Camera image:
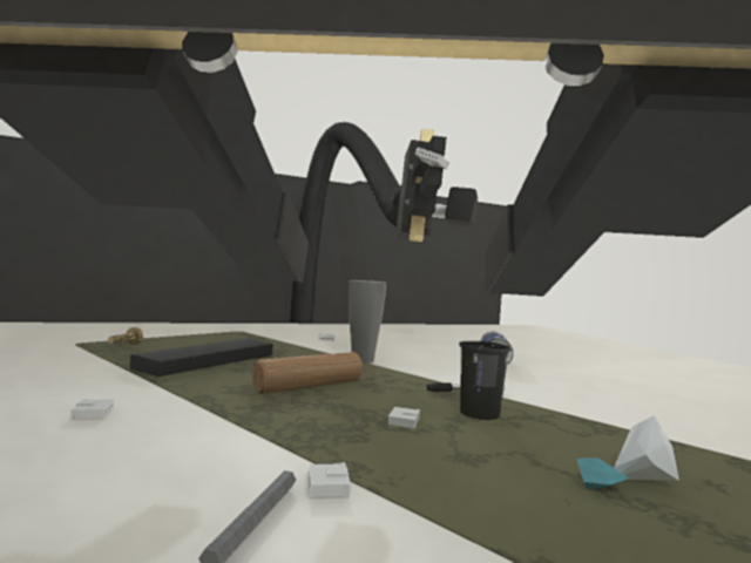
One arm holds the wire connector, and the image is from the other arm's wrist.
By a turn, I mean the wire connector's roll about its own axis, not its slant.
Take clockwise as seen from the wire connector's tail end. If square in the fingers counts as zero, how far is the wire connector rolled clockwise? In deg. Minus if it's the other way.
-20
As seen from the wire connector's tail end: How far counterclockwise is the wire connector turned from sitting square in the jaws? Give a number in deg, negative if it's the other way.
20
